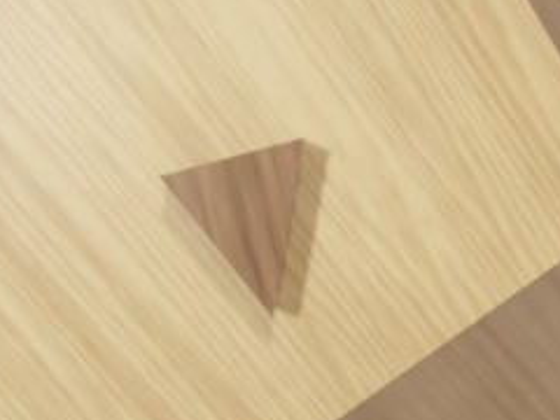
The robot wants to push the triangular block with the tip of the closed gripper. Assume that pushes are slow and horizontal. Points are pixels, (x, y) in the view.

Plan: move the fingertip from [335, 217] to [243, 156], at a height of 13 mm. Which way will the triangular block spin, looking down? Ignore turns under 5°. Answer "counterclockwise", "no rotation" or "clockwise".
counterclockwise
